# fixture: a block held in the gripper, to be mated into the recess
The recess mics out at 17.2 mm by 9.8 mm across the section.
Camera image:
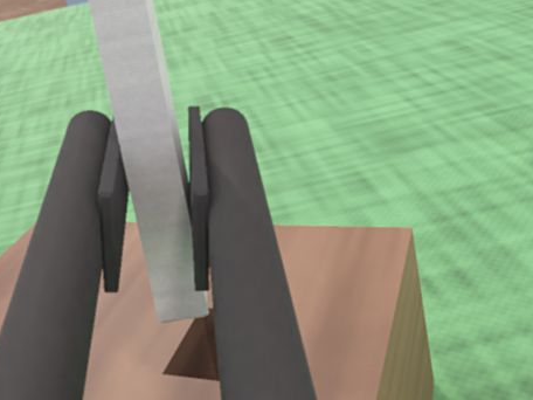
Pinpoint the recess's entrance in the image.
(210,341)

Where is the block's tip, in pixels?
(184,294)

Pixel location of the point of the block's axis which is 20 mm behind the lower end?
(158,173)

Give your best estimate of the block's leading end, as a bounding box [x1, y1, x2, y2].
[165, 269, 203, 322]

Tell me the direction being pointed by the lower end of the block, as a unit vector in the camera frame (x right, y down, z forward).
[0.19, 0.96, 0.22]

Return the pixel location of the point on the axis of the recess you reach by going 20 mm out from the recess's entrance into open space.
(185,230)

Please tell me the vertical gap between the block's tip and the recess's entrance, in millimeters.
11.9 mm

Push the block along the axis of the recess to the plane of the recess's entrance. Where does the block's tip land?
(199,361)

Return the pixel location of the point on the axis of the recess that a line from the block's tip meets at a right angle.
(195,276)

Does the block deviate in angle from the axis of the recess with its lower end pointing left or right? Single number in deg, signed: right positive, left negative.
-1

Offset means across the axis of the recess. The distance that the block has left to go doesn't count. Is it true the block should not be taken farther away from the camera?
No

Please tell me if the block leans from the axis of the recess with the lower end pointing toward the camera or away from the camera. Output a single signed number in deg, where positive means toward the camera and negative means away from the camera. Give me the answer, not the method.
+1

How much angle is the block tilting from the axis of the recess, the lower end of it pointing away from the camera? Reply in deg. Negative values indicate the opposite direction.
-1

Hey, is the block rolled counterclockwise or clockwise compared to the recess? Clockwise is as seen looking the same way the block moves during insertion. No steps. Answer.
counterclockwise

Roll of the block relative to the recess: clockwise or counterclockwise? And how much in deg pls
counterclockwise, 23°

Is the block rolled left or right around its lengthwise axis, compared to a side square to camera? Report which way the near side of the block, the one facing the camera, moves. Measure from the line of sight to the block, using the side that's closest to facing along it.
left
